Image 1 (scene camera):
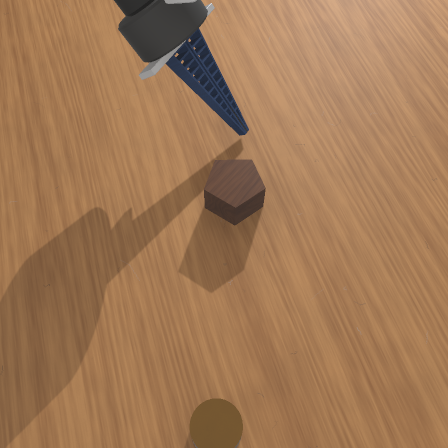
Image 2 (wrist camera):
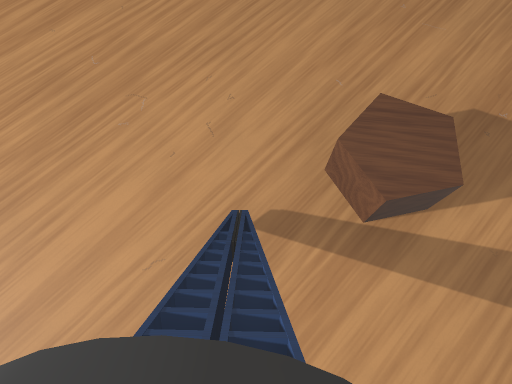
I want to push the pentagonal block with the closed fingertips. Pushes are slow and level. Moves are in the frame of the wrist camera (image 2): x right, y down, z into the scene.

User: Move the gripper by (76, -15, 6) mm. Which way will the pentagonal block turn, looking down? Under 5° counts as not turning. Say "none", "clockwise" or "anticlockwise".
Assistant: anticlockwise
